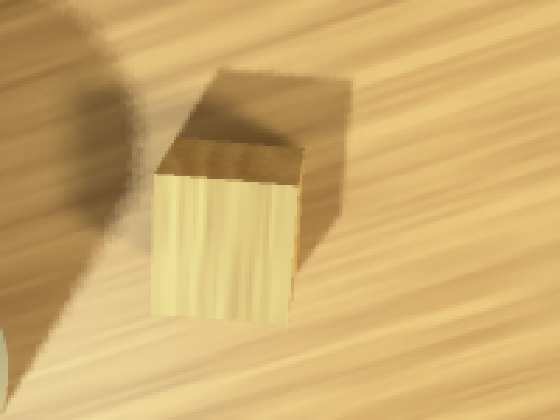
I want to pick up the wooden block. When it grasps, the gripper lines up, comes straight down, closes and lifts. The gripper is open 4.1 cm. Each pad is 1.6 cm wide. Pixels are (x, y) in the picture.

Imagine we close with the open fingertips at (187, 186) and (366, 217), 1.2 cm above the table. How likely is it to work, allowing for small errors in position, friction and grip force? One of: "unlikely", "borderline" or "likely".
unlikely
